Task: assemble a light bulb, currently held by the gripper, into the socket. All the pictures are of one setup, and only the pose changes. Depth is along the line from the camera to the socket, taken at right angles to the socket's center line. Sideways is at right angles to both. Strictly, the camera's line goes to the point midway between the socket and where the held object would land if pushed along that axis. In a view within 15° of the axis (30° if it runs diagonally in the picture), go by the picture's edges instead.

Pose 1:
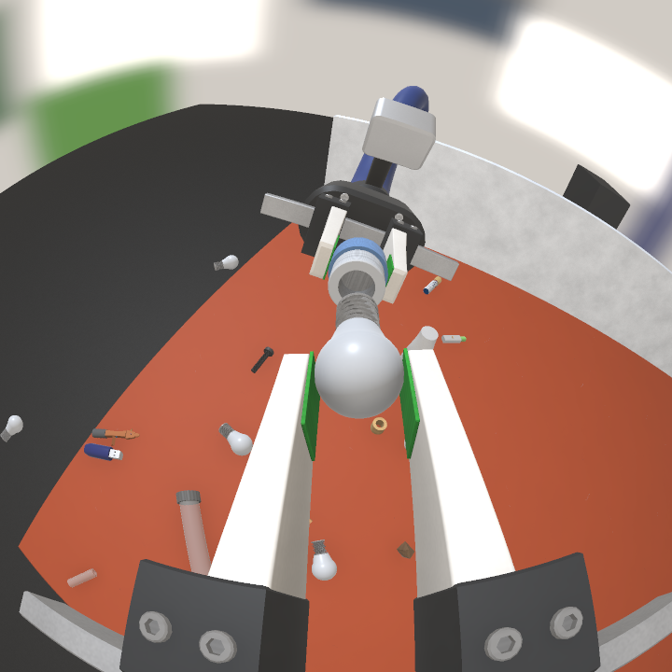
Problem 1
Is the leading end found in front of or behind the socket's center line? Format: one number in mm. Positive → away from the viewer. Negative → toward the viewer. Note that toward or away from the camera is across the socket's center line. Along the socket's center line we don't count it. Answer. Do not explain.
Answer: -3.2
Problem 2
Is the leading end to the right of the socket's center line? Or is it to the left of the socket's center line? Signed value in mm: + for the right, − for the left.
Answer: +0.8
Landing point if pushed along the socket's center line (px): (359, 279)

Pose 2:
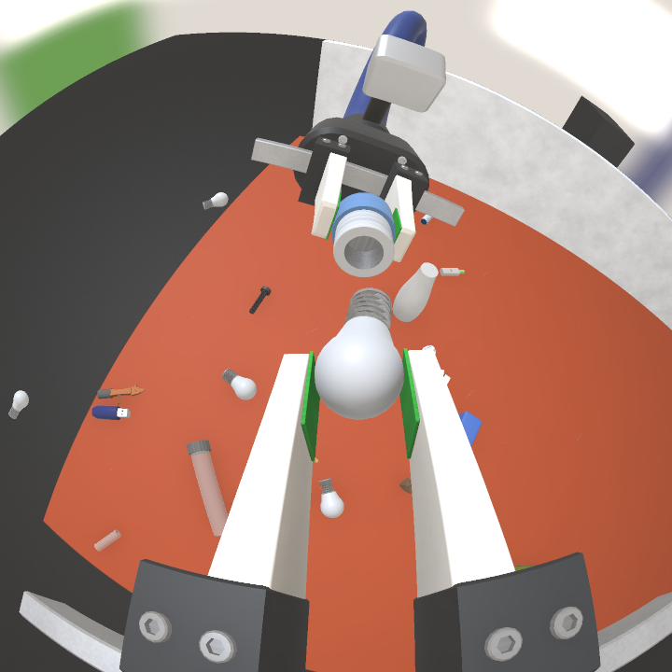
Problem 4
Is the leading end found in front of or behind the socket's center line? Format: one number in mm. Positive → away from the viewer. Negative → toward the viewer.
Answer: +2.1
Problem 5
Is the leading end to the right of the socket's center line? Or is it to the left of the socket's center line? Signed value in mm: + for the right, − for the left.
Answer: +1.8
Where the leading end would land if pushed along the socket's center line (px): (369, 258)

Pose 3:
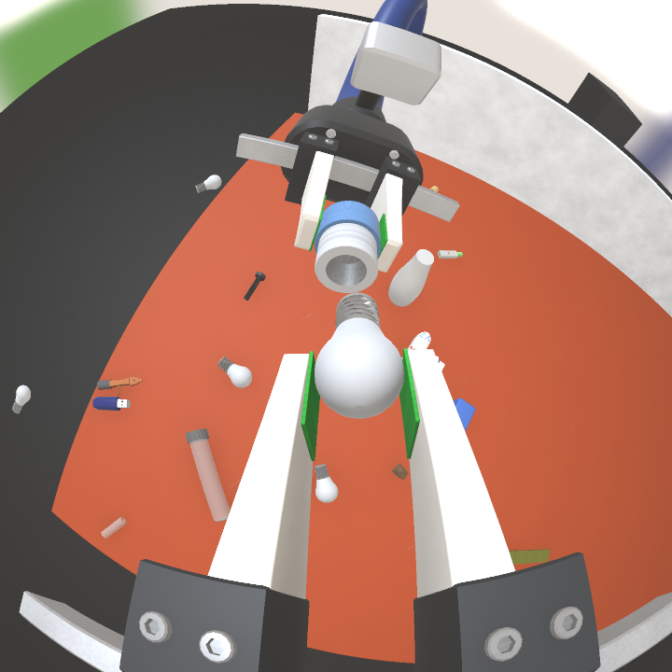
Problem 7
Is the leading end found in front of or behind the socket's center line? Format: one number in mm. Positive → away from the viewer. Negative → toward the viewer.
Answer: -0.4
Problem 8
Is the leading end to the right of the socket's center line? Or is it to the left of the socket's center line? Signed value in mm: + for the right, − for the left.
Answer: +3.8
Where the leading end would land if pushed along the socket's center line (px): (358, 270)

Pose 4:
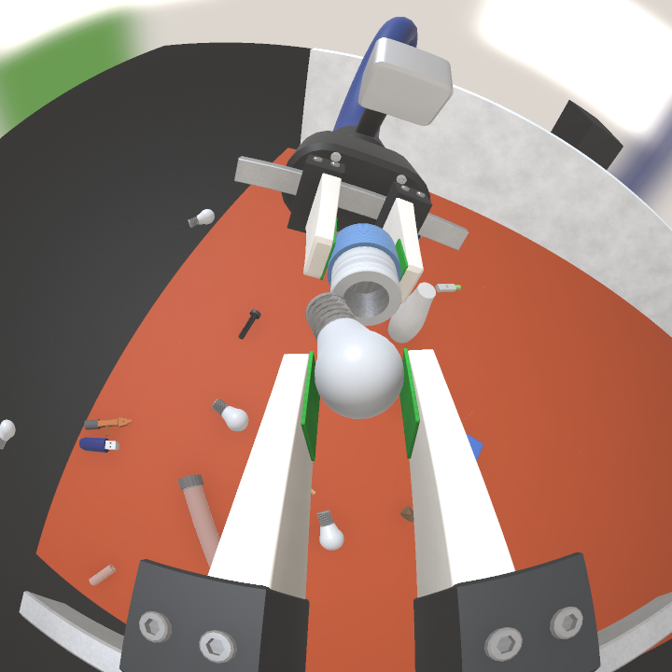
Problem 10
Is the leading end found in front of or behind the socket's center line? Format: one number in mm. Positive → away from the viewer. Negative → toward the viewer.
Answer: +0.7
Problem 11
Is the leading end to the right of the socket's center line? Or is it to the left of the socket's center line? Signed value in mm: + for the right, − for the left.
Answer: -11.4
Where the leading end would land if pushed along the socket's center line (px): (325, 302)

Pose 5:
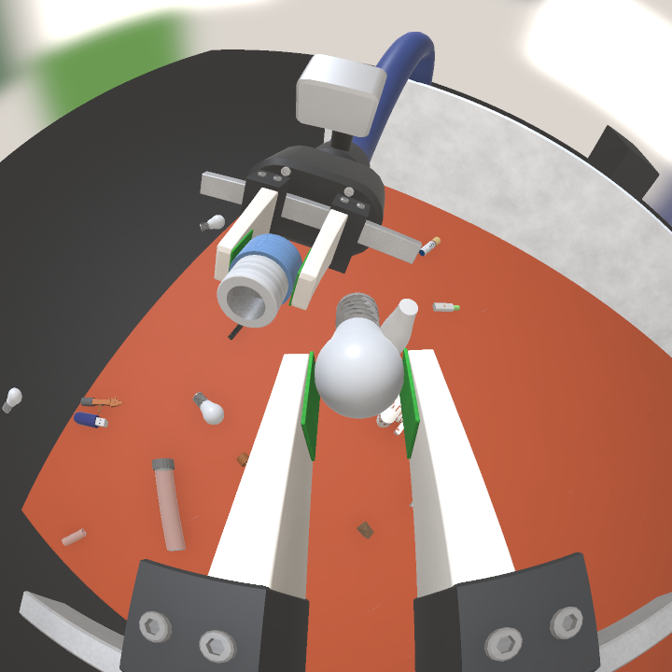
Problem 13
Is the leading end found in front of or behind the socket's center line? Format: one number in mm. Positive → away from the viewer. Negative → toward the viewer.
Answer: -15.5
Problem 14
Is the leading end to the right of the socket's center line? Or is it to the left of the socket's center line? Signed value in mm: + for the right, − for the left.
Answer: +31.3
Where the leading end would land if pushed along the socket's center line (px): (357, 307)

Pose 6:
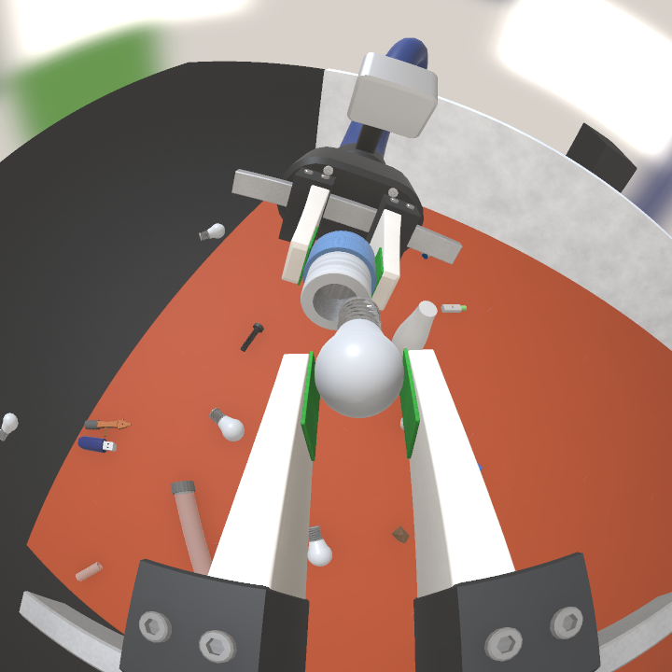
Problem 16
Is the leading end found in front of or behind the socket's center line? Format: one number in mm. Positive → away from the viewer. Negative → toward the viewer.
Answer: +1.8
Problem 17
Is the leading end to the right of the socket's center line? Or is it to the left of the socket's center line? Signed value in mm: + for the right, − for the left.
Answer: +7.1
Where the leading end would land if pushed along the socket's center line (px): (359, 311)

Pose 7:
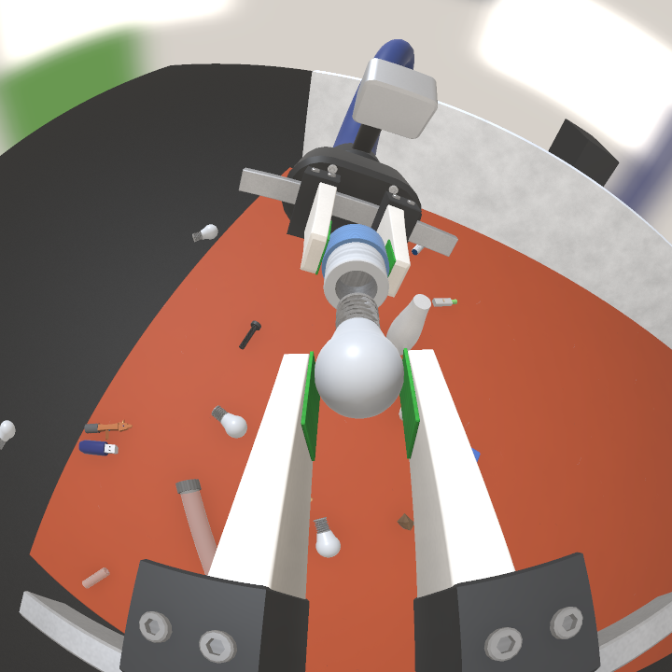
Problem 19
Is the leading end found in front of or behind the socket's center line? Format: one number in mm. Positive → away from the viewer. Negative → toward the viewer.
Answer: 0.0
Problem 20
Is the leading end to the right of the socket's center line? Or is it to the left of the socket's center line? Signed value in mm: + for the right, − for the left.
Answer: 0.0
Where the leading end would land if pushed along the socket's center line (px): (356, 289)

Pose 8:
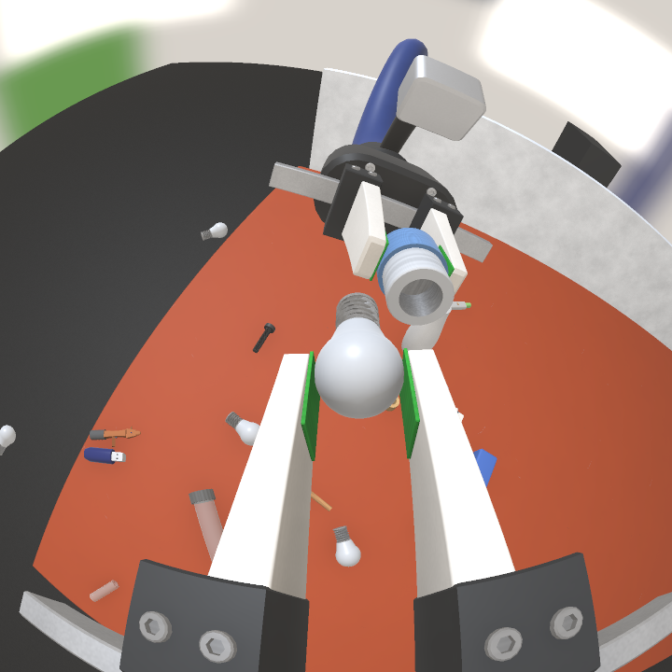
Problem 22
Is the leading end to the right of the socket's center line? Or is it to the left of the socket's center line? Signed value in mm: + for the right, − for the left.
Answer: -18.7
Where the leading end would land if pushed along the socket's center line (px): (356, 303)
